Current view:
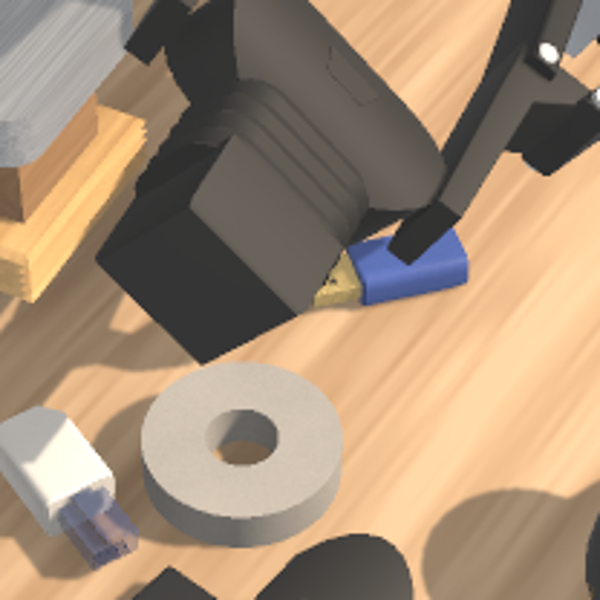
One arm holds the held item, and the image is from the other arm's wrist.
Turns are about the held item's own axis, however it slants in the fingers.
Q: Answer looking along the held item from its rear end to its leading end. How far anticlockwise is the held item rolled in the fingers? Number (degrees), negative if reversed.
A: 12
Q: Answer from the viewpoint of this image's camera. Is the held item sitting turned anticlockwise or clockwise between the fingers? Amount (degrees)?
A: Clockwise, 12°
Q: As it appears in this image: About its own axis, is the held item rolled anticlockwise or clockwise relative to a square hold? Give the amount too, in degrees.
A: Clockwise, 12°
